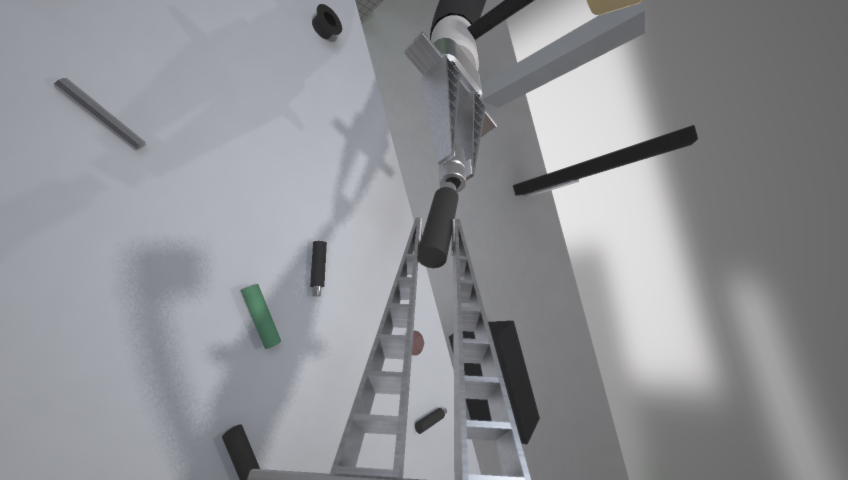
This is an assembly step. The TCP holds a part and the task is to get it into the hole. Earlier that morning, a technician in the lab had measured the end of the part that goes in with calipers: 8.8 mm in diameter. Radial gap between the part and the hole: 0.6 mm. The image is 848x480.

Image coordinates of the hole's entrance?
[452, 183]

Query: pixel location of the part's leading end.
[448, 187]

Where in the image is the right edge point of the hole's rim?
[460, 183]

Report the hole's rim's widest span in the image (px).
16

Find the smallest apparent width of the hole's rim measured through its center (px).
13

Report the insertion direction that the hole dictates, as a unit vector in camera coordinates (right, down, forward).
[0.05, -0.77, 0.64]

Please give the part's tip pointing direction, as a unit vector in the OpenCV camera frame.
[0.19, -0.67, 0.71]

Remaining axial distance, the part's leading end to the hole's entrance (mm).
5.5 mm

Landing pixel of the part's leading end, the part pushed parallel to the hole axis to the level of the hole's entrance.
[448, 181]

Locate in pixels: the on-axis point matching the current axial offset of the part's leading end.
[452, 189]

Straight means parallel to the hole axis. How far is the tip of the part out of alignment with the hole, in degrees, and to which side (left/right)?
7.7 degrees, right

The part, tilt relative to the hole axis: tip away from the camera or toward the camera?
away

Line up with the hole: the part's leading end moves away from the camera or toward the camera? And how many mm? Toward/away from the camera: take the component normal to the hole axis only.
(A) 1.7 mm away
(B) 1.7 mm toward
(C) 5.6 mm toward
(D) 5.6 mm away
A

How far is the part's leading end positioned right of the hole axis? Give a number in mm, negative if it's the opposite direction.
-2.5

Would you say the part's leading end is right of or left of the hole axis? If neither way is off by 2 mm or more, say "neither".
left
